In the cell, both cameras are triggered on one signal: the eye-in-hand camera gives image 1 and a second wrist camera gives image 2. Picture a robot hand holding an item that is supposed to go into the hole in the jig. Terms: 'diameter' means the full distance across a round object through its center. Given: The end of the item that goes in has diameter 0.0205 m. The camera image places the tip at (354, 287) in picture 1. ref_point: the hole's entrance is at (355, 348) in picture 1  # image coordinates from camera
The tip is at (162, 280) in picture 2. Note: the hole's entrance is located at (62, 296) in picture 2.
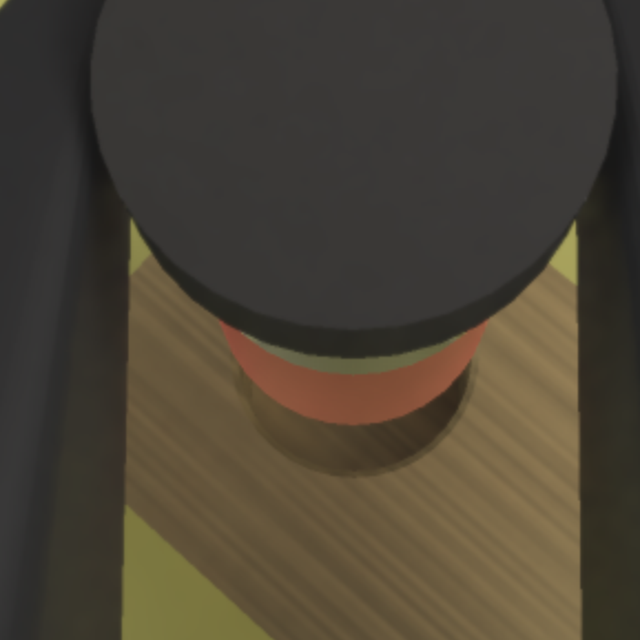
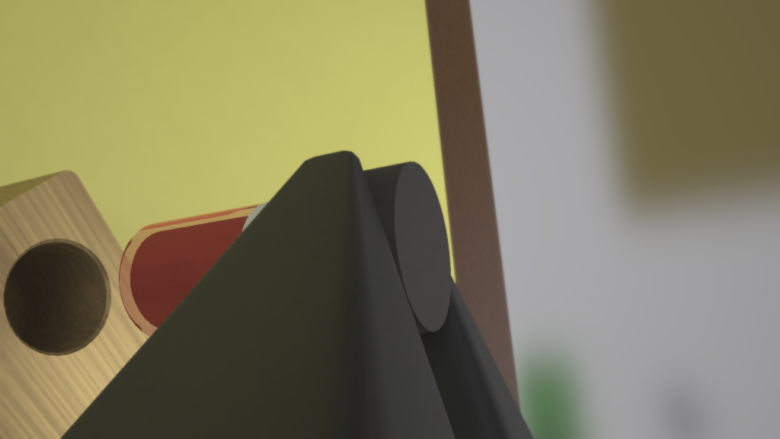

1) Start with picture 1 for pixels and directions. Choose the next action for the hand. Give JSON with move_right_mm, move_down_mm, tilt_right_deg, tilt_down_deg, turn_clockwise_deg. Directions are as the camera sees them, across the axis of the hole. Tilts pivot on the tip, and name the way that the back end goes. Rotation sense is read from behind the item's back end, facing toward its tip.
{"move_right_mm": 0.0, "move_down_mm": 0.3, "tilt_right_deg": 0, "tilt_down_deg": 0, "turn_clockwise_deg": 0}
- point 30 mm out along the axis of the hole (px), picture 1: (354, 275)
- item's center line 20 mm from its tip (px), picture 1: (354, 221)
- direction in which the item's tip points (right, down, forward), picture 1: [-0.03, 0.36, 0.93]
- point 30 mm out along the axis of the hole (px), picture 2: (185, 279)
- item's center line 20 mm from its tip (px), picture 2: (257, 268)
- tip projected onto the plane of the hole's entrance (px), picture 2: (62, 294)
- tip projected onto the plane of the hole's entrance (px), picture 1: (354, 346)
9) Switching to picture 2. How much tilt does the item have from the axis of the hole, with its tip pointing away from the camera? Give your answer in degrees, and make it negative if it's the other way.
0
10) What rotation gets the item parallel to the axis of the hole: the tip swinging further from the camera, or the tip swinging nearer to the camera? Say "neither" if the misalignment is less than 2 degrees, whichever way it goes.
neither
